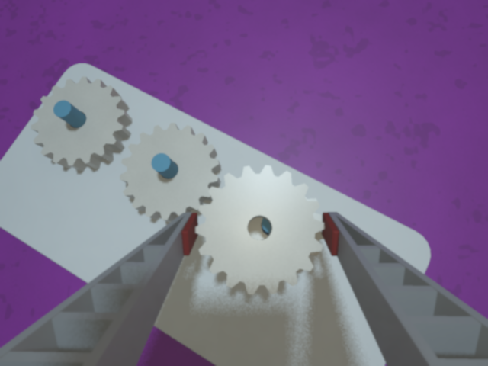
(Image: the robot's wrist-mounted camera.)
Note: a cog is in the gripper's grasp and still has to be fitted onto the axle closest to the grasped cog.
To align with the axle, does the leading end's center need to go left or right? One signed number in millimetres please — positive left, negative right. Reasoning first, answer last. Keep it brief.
Leading end at [259, 228], axle at [271, 223]
Gap along the axis ≈ 2.4 mm
Pushed straight on, it lands at [259, 229]
Its miss has a component of 12.8 px left
Scale that way ≈ 2.52 px/mm
Offset = 12.8 / 2.52 = 5.1 mm
Answer: -5.1
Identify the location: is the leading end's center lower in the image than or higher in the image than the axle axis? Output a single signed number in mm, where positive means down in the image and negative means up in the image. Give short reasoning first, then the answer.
Leading end at [259, 228], axle at [271, 223]
Gap along the axis ≈ 2.4 mm
Pushed straight on, it lands at [259, 229]
Its miss has a component of 5.8 px down in the image
Scale that way ≈ 2.52 px/mm
Offset = 5.8 / 2.52 = 2.3 mm
Answer: 2.3
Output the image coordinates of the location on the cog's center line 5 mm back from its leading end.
[259, 228]
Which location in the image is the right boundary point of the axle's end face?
[282, 223]
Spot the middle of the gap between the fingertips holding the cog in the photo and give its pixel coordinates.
[259, 223]
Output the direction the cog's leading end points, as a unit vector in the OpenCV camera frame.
[0.02, 0.16, 0.99]
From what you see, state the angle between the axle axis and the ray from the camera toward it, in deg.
6°
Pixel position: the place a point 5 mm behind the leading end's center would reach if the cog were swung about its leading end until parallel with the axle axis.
[259, 227]
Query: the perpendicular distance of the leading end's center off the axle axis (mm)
5.6 mm
